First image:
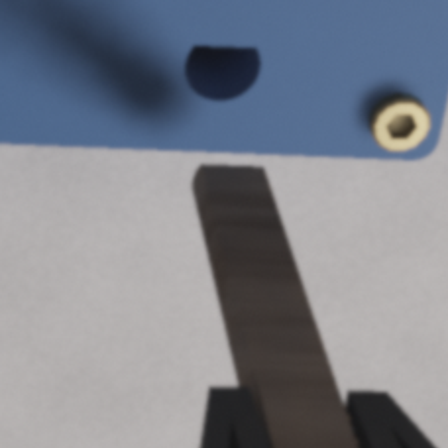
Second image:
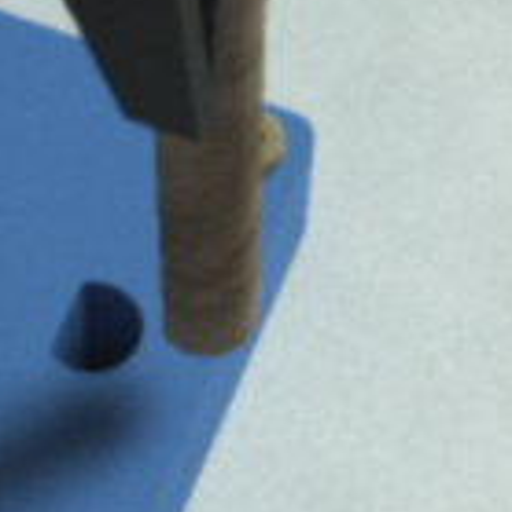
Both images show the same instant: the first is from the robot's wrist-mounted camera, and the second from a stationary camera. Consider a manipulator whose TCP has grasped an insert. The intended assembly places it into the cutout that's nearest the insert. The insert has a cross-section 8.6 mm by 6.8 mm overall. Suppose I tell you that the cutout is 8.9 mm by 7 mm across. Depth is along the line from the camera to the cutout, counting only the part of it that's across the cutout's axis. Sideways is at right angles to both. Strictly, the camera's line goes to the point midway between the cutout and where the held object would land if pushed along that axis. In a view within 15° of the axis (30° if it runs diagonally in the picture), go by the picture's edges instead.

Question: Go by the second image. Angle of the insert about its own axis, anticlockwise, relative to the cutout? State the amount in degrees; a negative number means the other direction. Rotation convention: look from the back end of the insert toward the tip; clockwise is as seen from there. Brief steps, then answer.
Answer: Across its tip, its midline runs from (173, 301) to (239, 324)
Matched to the cutout, that would run from (173, 301) to (239, 324)
So it's rolled about 0°
Final answer: 0
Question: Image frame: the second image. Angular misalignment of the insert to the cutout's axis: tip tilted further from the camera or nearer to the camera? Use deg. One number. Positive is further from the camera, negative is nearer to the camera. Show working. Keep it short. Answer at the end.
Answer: If it were straight, the insert would be seen about 26° from end-on
It's seen about 26° from end-on
Its back end leans 26 - 26 = 0°
Final answer: 0
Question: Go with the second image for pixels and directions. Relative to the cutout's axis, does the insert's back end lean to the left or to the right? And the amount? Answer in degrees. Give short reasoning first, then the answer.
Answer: Tip at (206, 312)
20 mm back along its center line: (204, 199)
If it were straight, that would be at (209, 198)
The difference has a component of 4.9 px to the left
At about 13.09 px/mm, that's 4.9 / 13.09 = 0.4 mm
Its back end leans asin(0.4 / 20) = 1° that way, so its tip points to the right
Final answer: 1 deg left
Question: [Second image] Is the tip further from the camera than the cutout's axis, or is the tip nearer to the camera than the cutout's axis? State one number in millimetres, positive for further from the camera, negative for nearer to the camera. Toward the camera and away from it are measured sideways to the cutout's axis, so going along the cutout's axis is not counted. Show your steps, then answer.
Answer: The second image: tip at (206, 312), cutout at (92, 327)
The first image: tip at (229, 182), cutout at (222, 66)
Let g be the gap along the axis, d the offset away from the second image's camera, and s the offset to the right in the second image
s ≈ 9.6 mm
In the second image it looks 0.6 mm out along the axis: 0.44 g + 0.9 d - 0.04 s = 0.6
In the first image it looks -3.5 mm across the axis (right is positive): 1.0 d - 0.01 s = -3.5
Solving: g = 9.2 mm, d = -3.4 mm
Final answer: -3.4
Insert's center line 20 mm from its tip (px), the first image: (255, 273)
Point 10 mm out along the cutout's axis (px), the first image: (235, 104)
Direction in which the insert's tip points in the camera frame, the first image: [0.01, -0.49, 0.87]
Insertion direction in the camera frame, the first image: [0.00, -0.50, 0.87]
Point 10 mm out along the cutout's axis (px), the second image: (89, 275)
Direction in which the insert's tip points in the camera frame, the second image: [-0.01, 0.48, 0.88]
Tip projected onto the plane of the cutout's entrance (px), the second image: (205, 359)
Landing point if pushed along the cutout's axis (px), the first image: (217, 144)
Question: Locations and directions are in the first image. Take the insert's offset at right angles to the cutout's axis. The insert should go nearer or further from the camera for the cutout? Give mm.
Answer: Nearer, 9.6 mm.
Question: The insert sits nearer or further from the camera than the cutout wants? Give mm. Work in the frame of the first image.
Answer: Further, 9.6 mm.
